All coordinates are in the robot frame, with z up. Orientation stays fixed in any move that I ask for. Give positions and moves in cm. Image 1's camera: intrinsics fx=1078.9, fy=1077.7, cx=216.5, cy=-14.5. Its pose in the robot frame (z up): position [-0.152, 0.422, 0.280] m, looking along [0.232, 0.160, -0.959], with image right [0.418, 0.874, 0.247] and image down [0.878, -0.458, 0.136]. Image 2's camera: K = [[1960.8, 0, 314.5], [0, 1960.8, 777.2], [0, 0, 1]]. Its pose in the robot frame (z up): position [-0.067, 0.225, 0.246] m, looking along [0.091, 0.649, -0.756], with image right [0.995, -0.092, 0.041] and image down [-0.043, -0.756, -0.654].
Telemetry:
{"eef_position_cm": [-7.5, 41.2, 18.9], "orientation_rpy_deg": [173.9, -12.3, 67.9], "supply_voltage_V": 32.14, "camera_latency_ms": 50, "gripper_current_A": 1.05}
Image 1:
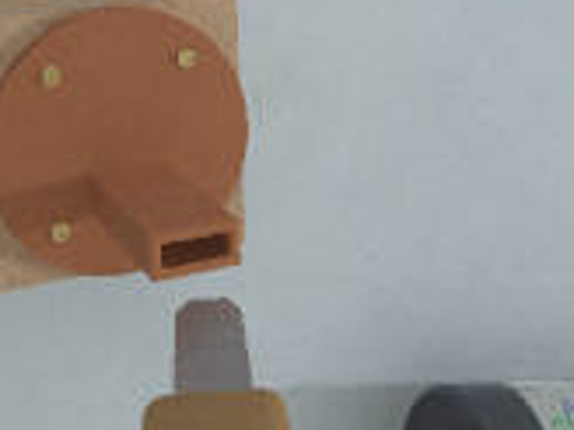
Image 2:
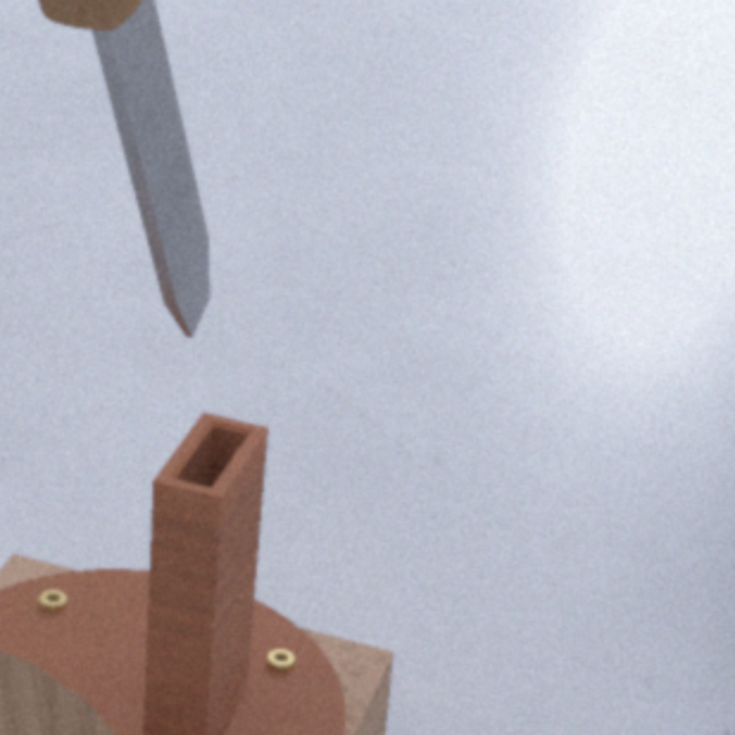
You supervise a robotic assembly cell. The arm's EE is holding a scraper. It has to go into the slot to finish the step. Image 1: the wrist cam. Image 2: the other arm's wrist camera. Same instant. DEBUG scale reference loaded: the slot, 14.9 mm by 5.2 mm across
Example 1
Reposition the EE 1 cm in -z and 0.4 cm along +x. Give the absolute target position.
[-7.1, 41.2, 17.9]

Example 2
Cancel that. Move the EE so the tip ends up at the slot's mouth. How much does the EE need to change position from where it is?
[0.2, 0.3, -2.4]
